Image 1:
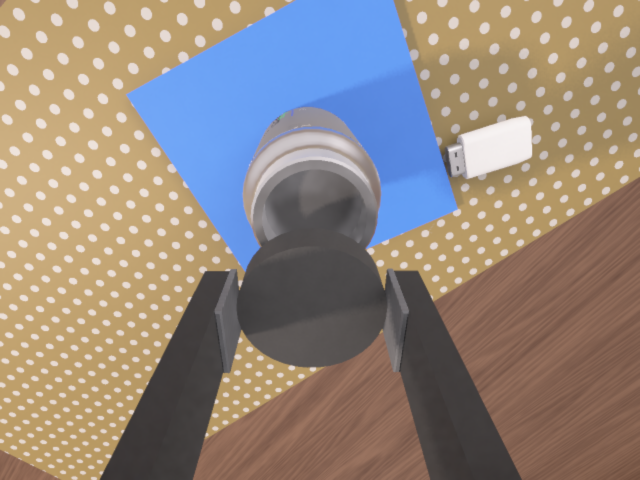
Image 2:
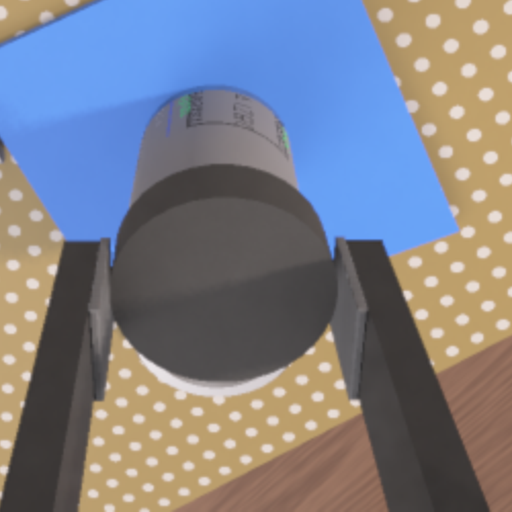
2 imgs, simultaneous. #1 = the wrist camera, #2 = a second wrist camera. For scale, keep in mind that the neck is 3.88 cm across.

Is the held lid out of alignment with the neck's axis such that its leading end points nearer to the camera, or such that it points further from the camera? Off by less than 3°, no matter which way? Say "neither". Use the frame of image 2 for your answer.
neither
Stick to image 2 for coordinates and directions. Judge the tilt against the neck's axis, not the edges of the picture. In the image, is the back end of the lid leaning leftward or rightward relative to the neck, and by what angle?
Rightward, 2°
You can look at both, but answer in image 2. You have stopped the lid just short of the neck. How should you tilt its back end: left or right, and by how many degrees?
Left, 2°
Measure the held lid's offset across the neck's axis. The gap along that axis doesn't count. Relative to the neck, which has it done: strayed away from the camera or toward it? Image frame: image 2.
toward
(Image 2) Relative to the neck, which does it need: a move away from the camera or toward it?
away
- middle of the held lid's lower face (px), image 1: (312, 289)
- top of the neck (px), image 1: (315, 220)
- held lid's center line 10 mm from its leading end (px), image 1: (312, 308)
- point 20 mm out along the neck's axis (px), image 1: (318, 252)
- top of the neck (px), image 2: (215, 333)
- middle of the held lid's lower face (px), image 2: (220, 255)
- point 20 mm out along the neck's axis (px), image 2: (215, 409)
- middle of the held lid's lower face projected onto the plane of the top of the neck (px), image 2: (220, 247)
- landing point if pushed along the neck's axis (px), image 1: (311, 285)
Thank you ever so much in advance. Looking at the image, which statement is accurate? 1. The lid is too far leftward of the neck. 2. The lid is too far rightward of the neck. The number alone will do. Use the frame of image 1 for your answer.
1
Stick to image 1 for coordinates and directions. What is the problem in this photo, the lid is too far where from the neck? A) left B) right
A
